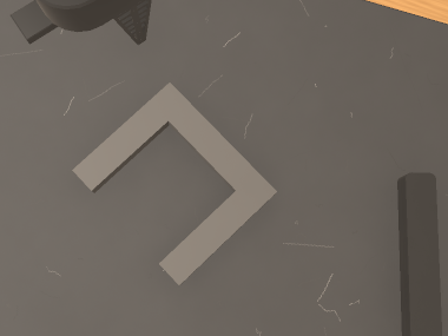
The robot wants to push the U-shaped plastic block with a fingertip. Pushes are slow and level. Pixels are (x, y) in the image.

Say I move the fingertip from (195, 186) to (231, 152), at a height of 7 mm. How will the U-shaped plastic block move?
It slides, and turns counterclockwise by about 10° (seen from above).
